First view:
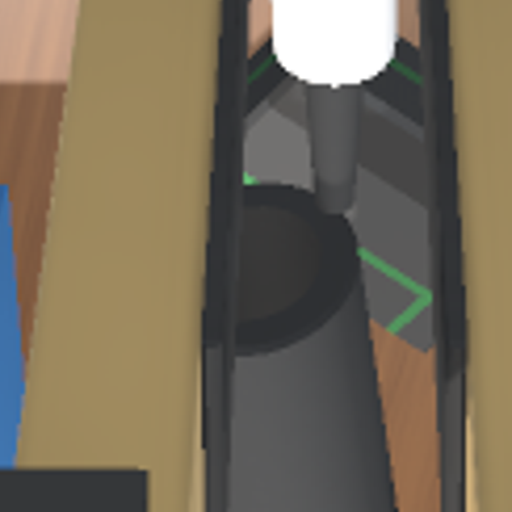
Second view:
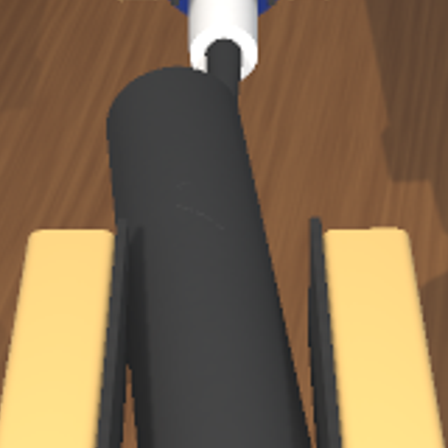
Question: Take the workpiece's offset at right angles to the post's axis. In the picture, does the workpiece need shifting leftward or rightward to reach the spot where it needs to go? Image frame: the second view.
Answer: It needs shifting rightward.
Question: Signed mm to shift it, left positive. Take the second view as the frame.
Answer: -4 mm
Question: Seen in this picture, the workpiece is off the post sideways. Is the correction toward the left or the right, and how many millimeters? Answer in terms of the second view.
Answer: Toward the right, 4 mm
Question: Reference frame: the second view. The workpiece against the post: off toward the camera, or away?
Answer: toward the camera
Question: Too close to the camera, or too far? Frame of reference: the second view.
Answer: Too close.
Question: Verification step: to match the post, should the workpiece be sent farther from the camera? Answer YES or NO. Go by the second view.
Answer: YES
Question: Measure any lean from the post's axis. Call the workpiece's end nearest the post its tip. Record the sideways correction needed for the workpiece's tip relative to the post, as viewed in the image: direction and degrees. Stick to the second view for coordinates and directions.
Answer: Right, 7°
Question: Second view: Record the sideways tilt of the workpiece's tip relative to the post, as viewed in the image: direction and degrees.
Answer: Left, 7°
